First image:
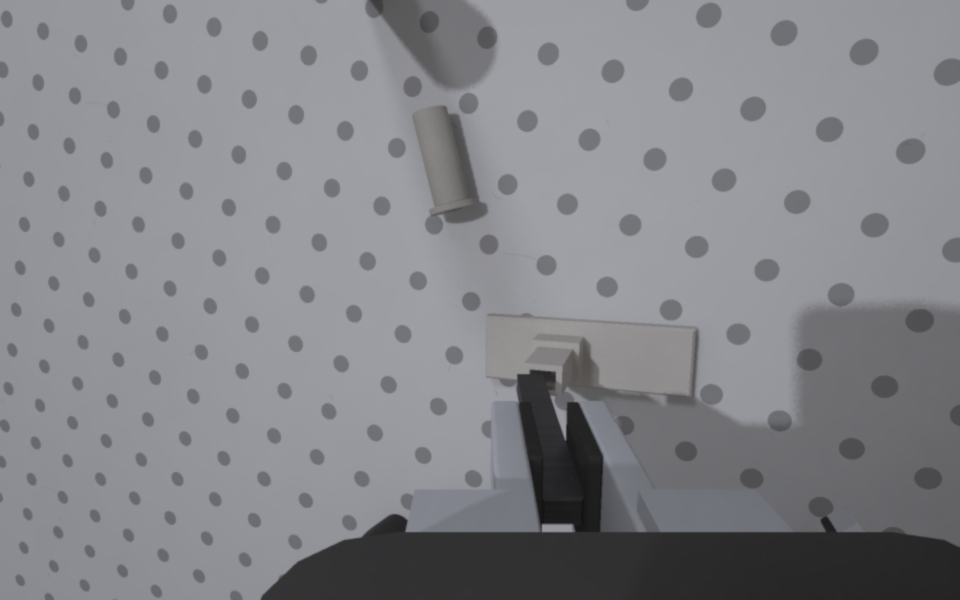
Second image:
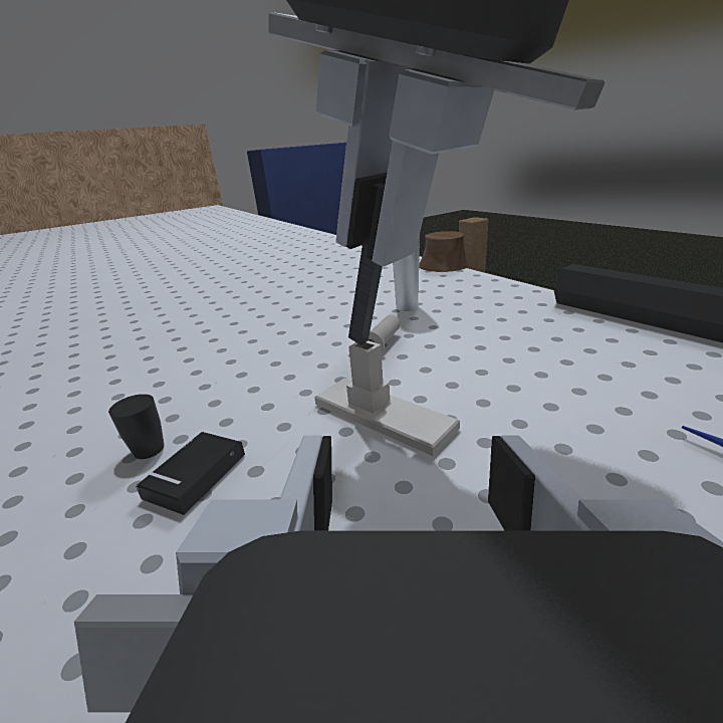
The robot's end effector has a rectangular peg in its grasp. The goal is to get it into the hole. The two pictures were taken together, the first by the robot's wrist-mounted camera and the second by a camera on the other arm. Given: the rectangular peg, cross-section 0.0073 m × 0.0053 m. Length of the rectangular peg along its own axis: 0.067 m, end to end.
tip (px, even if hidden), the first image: [529, 382]
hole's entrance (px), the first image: [542, 379]
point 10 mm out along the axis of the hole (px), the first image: [535, 390]
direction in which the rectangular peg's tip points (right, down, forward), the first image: [0.00, -0.19, 0.98]
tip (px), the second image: [358, 340]
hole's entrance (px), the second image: [364, 345]
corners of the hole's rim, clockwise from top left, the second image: [354, 345], [362, 341], [375, 345], [367, 349]
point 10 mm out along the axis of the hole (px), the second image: [363, 324]
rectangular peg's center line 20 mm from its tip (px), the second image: [364, 301]
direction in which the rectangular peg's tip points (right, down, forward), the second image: [-0.14, 0.76, 0.63]
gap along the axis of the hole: 2.1 mm
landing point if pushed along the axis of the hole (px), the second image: [358, 344]
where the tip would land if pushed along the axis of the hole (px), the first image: [531, 380]

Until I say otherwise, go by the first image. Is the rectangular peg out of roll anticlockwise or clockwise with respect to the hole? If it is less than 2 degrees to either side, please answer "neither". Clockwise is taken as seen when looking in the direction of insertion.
neither

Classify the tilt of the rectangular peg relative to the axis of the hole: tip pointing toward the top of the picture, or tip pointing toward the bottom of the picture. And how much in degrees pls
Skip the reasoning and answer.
up, 1.3 degrees

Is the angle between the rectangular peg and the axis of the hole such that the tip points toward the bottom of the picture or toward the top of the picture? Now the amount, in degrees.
up, 1.3 degrees

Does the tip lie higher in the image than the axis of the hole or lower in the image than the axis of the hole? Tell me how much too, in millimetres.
lower, 0.4 mm

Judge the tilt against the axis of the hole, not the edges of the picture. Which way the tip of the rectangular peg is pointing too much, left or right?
It points too much to the left.

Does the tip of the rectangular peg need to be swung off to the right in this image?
Yes.
